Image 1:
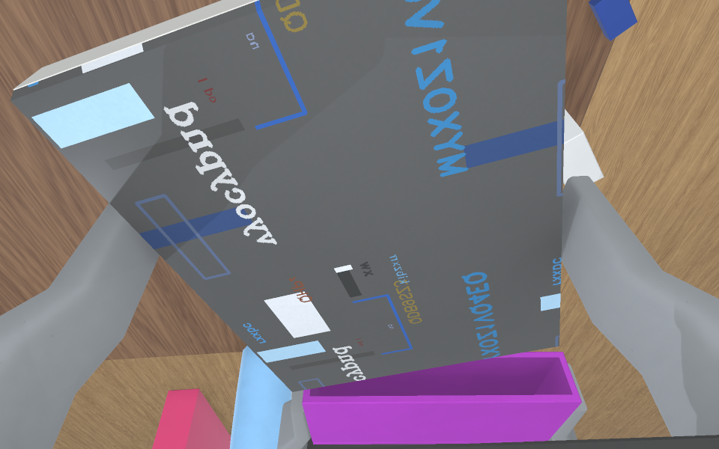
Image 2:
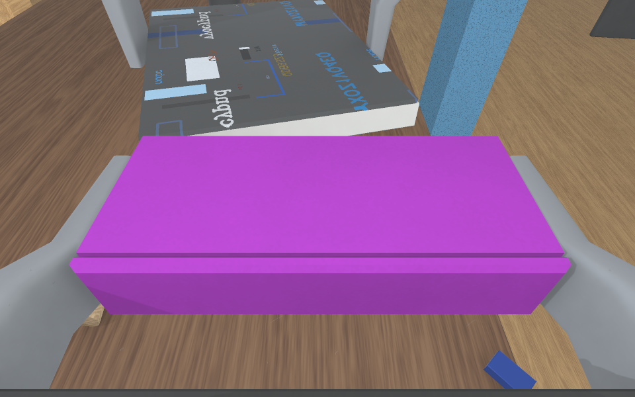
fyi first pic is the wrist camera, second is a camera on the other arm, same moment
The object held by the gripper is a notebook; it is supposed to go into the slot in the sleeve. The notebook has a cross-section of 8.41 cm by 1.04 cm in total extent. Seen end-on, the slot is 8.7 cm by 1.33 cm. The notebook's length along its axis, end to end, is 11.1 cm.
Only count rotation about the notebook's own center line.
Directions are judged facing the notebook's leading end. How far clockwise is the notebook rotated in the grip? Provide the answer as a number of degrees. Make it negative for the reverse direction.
0
